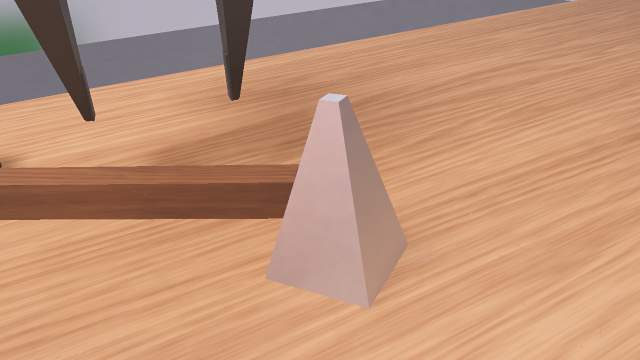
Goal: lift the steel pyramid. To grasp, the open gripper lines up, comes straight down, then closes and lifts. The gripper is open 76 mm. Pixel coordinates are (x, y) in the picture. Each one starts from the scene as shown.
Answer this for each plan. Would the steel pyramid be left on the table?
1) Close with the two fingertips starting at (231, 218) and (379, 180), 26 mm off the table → Yes.
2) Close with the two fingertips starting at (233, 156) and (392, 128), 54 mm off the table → Yes.
